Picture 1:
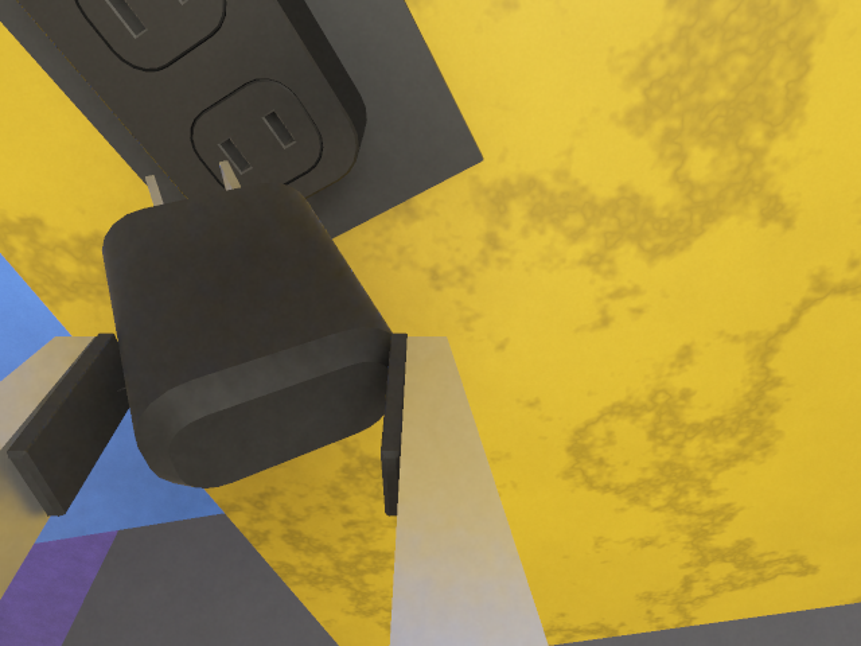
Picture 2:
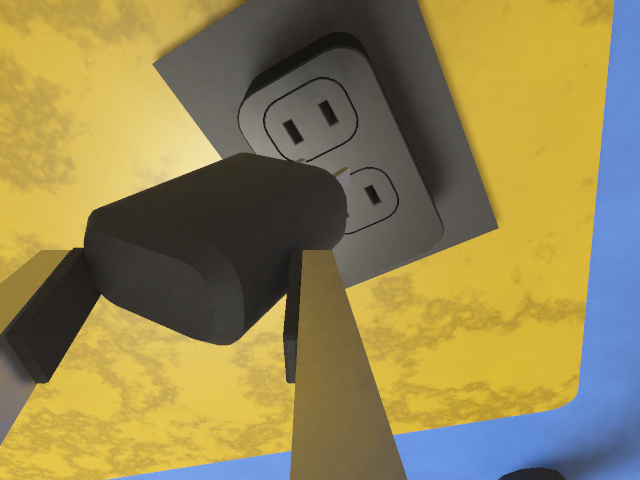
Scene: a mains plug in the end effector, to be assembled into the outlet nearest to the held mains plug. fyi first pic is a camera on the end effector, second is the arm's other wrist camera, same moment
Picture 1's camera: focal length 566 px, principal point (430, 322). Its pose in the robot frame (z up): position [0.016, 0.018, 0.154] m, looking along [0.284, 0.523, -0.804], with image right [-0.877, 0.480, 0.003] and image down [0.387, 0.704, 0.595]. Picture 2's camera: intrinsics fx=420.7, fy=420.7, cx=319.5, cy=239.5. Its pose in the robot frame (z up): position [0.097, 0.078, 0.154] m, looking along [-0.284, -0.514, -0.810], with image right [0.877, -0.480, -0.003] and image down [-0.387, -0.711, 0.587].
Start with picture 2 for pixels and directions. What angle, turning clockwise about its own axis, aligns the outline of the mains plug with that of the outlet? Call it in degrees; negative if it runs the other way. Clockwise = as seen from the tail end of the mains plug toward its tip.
-29

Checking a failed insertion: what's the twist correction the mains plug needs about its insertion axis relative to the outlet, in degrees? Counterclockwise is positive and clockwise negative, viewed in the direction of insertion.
29°

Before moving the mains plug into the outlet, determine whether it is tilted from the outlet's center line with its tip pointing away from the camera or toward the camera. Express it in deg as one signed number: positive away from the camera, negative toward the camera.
+8

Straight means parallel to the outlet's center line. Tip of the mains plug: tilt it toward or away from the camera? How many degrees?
Toward, 8°

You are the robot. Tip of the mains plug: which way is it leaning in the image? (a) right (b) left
a

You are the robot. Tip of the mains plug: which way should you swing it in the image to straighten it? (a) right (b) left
b

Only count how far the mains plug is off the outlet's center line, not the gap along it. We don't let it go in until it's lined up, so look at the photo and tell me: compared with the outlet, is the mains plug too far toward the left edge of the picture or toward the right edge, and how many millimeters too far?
Toward the right edge, 4.4 mm

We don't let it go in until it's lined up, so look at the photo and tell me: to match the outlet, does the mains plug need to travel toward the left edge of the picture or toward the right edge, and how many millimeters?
Toward the left edge, 4.4 mm

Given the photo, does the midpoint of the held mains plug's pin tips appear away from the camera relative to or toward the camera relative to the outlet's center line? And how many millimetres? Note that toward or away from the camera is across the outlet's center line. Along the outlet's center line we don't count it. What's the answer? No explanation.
away, 2.7 mm

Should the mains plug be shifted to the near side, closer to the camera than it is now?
Yes

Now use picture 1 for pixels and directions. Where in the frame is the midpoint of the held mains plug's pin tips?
(191, 183)

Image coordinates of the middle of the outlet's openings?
(256, 143)

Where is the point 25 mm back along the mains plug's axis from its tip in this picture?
(222, 260)

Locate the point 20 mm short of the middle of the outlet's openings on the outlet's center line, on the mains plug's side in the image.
(232, 177)

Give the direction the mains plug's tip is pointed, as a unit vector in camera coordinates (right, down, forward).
[-0.46, -0.63, 0.62]

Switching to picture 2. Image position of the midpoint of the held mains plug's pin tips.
(325, 174)

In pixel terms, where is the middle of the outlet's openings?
(310, 122)

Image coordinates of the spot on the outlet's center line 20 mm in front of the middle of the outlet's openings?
(309, 149)

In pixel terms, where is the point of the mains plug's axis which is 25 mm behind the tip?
(272, 206)

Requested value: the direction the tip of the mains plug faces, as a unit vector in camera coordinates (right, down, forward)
[0.46, -0.40, 0.79]

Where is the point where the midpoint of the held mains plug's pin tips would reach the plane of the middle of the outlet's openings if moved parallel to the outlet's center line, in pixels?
(324, 131)

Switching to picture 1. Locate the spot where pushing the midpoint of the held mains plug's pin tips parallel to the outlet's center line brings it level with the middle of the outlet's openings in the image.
(235, 130)
